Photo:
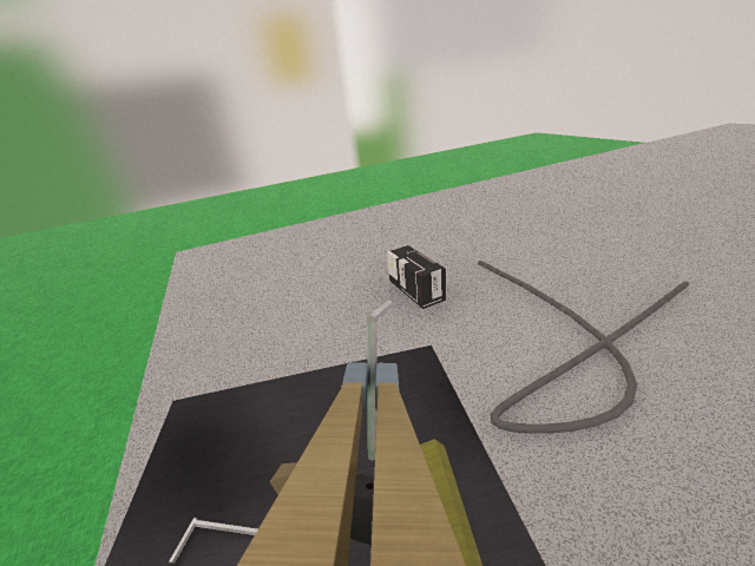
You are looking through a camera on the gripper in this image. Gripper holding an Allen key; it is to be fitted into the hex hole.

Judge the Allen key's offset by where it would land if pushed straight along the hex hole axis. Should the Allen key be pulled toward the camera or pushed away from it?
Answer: pulled
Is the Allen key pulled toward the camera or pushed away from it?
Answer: pushed
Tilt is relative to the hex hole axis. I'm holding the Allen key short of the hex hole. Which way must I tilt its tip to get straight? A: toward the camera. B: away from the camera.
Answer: A
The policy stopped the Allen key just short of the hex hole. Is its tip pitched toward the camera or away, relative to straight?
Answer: Its tip is pitched away from the camera.
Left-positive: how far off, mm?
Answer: -1 mm
